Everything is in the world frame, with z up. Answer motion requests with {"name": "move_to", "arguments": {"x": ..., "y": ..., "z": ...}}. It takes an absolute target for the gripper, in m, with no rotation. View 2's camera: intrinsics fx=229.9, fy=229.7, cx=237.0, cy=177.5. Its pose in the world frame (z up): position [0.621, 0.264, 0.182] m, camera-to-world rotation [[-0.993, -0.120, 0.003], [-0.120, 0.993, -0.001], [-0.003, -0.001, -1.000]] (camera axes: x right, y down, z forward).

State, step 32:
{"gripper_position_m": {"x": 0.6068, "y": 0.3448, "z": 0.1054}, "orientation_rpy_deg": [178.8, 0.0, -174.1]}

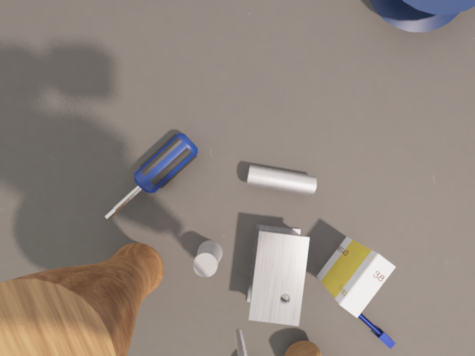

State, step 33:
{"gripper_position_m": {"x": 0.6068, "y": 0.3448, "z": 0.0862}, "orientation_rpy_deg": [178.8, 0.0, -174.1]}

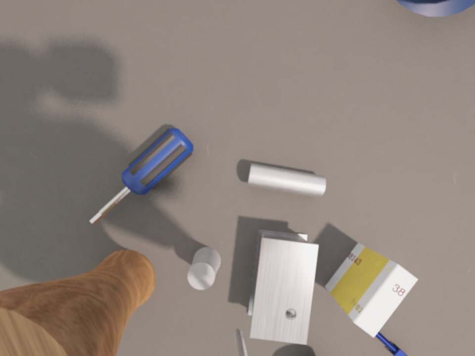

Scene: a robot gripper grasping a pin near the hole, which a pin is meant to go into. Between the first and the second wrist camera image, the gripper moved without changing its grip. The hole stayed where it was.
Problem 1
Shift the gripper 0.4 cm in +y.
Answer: {"name": "move_to", "arguments": {"x": 0.6068, "y": 0.3488, "z": 0.0862}}

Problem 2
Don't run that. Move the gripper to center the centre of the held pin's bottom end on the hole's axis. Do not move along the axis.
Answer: {"name": "move_to", "arguments": {"x": 0.5713, "y": 0.3399, "z": 0.0862}}

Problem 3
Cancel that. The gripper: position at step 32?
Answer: {"x": 0.6068, "y": 0.3448, "z": 0.1054}
